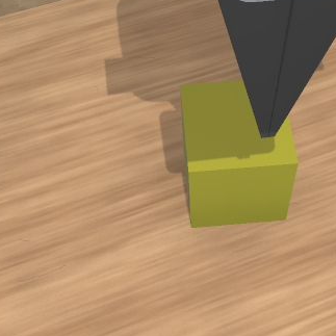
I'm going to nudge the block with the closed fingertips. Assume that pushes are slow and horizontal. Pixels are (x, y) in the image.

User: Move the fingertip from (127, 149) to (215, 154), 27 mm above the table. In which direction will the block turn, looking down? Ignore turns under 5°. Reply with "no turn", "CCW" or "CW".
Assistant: no turn
